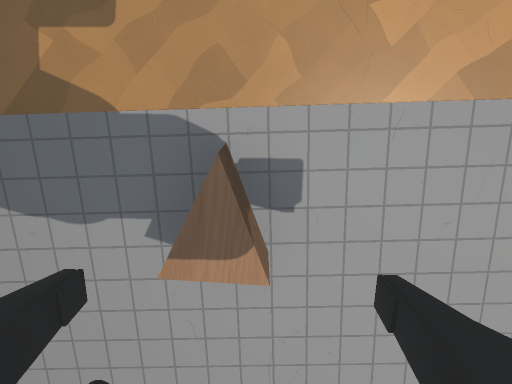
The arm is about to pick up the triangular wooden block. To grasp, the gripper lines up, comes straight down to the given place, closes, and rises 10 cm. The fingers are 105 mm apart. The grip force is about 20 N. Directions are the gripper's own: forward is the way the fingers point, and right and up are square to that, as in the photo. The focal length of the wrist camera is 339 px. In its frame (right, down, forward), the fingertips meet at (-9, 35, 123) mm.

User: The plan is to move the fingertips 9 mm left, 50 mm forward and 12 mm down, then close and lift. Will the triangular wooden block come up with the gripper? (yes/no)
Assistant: yes

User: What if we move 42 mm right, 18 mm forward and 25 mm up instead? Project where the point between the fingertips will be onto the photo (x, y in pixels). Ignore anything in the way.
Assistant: (339, 207)
